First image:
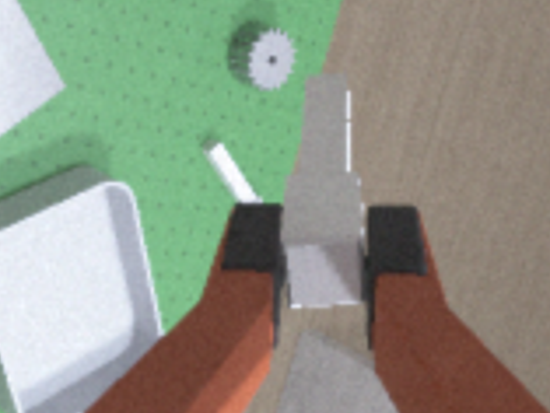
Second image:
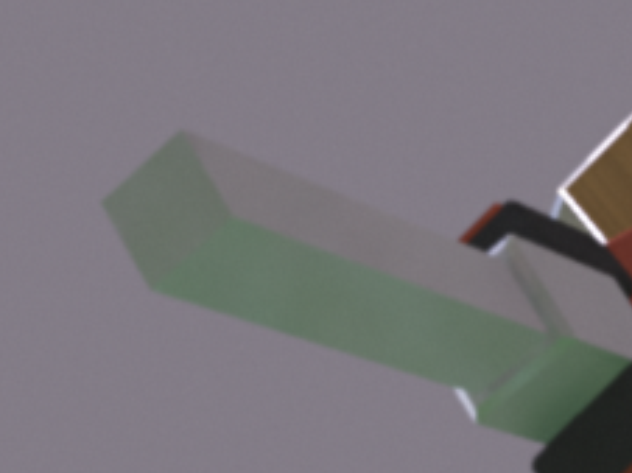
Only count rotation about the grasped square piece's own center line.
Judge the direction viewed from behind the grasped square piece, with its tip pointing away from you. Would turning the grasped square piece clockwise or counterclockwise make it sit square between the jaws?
clockwise
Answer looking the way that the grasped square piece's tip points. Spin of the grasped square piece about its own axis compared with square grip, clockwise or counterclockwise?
counterclockwise
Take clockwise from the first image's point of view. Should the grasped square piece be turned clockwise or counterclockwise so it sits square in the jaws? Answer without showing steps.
clockwise
